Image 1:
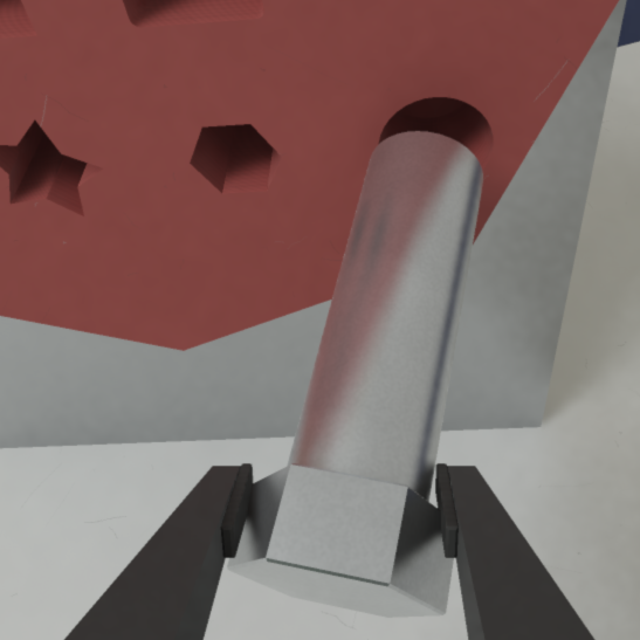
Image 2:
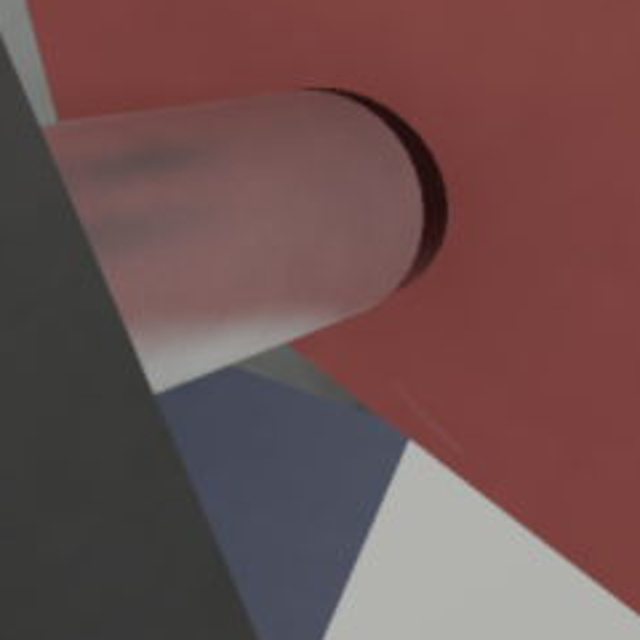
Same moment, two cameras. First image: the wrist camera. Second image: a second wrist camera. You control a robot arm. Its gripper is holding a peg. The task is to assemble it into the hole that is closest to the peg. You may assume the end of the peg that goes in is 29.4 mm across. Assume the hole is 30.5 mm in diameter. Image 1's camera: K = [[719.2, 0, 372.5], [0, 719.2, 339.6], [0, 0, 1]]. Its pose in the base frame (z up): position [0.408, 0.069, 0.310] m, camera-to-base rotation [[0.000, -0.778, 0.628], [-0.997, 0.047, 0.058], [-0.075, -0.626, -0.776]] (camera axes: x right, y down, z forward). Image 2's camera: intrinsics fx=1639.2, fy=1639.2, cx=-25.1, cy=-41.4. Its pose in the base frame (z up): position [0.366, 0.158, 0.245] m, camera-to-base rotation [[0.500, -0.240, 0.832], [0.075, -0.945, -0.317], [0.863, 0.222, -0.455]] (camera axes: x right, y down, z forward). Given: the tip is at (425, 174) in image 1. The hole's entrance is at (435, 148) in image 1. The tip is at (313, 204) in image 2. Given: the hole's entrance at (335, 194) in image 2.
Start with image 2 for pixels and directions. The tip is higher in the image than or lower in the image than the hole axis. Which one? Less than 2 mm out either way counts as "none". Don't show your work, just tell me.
higher
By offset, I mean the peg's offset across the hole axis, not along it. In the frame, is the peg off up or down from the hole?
up
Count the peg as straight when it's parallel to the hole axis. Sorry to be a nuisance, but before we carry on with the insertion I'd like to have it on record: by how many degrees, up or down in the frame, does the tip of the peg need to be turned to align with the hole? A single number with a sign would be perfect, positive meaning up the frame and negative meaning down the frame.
+13°
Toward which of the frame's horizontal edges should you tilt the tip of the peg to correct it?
Toward the top edge
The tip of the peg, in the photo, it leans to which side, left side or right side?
right
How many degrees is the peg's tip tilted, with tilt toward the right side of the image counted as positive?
8°
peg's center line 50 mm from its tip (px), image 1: (388, 342)
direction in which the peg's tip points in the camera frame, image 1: [0.20, -0.86, 0.47]
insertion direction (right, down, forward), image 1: [0.00, -0.78, 0.63]
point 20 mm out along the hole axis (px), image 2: (284, 252)
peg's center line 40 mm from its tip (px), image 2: (152, 245)
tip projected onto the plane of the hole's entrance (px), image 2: (340, 174)
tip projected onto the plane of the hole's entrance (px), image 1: (423, 147)
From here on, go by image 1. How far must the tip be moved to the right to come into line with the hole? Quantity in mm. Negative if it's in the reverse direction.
3.1
